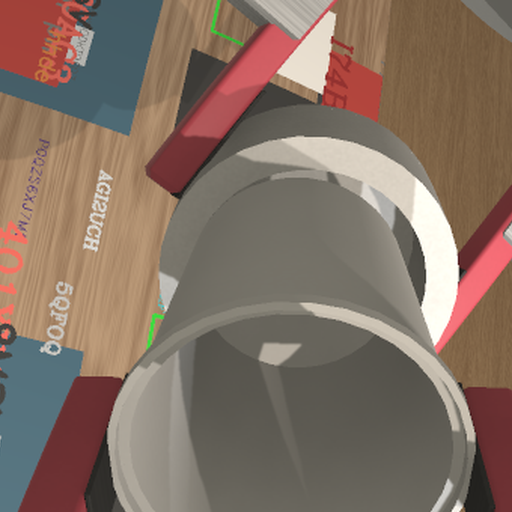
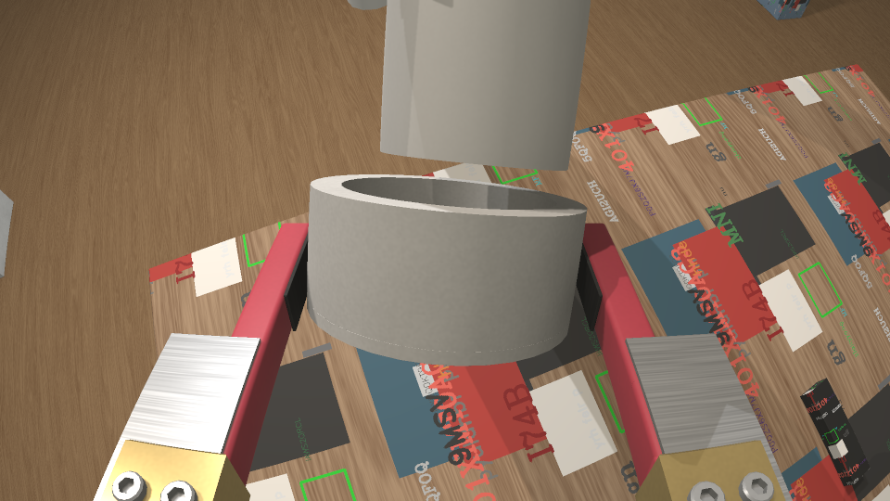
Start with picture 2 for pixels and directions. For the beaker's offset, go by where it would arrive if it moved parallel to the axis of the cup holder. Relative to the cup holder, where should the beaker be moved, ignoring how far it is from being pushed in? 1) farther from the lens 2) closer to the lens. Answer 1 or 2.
1
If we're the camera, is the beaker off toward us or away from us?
toward us
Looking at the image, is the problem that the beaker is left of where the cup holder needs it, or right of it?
It's right of it.
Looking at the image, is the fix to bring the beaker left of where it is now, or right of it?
The fix is to bring it left.
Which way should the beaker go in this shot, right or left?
It should go left.
